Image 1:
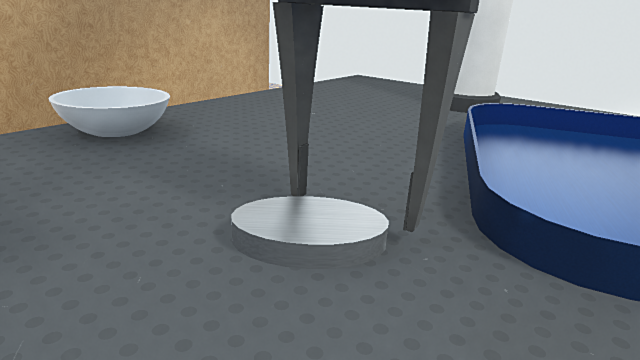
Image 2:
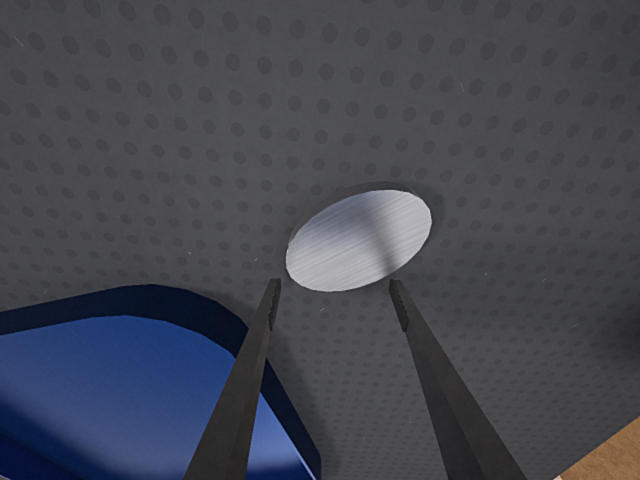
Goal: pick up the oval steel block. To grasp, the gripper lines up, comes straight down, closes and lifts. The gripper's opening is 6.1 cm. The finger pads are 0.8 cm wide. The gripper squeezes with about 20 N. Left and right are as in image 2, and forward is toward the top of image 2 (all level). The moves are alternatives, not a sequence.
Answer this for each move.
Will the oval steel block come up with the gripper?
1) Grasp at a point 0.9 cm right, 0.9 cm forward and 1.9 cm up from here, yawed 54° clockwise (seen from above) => No
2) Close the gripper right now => No
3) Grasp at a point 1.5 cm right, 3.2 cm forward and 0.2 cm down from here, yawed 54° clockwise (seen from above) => Yes
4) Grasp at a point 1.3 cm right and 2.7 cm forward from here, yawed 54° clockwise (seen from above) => Yes
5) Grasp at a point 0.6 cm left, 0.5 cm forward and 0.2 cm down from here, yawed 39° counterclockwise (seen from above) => No
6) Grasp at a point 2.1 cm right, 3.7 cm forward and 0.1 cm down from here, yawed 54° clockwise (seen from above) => Yes
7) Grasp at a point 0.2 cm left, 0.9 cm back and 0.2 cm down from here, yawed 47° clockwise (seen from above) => No
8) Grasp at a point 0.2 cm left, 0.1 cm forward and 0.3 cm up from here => No
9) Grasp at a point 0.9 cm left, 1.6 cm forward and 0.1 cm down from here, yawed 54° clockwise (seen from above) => Yes
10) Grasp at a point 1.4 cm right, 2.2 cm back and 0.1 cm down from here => No
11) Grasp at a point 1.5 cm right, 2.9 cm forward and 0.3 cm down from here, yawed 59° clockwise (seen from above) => Yes
